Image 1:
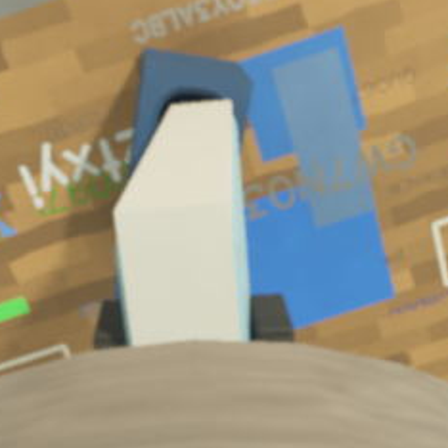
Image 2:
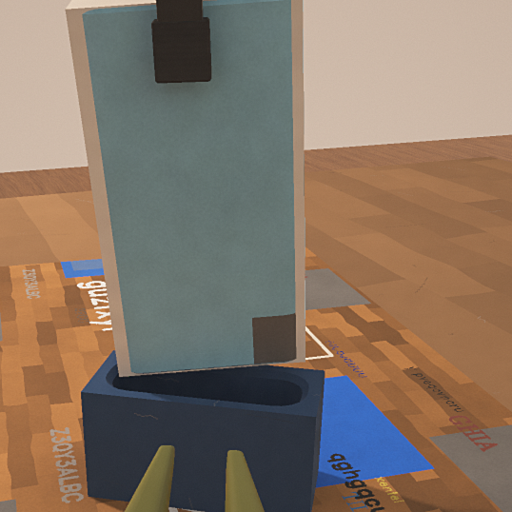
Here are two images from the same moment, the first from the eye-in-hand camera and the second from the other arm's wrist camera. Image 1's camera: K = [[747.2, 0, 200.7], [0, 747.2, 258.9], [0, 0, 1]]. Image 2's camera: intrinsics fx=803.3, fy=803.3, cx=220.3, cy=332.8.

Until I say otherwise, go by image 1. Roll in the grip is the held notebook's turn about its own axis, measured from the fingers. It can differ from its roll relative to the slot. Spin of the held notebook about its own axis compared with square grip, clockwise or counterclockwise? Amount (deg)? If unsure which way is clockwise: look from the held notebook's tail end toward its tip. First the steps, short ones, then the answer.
Across its tip, its midline runs from (182, 207) to (239, 203)
Square in the fingers, that would run from (182, 206) to (239, 205)
So it's rolled about 4° counterclockwise
So: counterclockwise, 4°
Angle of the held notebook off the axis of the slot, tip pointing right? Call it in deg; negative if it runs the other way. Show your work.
Tip at (210, 205)
50 mm back along its center line: (204, 264)
If it were straight, that would be at (230, 276)
The difference has a component of 22.2 px left
At about 4.36 px/mm, that's 22.2 / 4.36 = 5.1 mm
Its tail end leans asin(5.1 / 50) = 6° that way, so its tip points right
So: 6
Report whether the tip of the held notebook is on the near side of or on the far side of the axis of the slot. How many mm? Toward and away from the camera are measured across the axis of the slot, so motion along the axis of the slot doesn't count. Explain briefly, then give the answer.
Image 1: tip at (210, 205), slot at (180, 195)
Image 2: tip at (213, 355), slot at (206, 380)
Let g be the gap along the axis, d the offset away from image 1's camera, and s the offset to the right in image 1
s ≈ 8.0 mm
In image 1 it looks 4.2 mm out along the axis: 0.32 g + 0.95 d - 0.05 s = 4.2
In image 2 it looks 8.2 mm out along the axis: 0.89 g + 0.07 d + 0.45 s = 8.2
Solving: g = 4.9 mm, d = 3.2 mm
So: far side, 3.2 mm
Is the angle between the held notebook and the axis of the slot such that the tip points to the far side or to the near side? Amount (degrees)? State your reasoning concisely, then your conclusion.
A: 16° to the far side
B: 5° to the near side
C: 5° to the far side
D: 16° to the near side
Tip at (210, 205)
50 mm back along its center line: (204, 264)
If it were straight, that would be at (230, 276)
The difference has a component of 16.9 px to the near side
At about 3.96 px/mm, that's 16.9 / 3.96 = 4.3 mm
Its tail end leans asin(4.3 / 50) = 5° that way, so its tip points to the far side
So: C
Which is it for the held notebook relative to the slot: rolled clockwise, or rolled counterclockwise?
counterclockwise
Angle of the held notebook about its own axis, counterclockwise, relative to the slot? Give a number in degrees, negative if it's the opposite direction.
15
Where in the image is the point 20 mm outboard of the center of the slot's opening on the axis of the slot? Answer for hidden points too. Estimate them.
(184, 218)
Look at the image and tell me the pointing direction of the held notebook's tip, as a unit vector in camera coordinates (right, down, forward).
[0.04, -0.34, 0.94]
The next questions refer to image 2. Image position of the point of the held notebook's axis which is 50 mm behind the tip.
(201, 208)
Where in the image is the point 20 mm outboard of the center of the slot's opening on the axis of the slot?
(206, 322)
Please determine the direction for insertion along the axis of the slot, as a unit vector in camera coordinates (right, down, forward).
[-0.01, 0.92, 0.40]
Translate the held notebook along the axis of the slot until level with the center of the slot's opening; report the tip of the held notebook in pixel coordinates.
(212, 369)
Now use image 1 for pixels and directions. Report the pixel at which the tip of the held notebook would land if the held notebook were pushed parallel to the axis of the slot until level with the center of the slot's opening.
(209, 200)
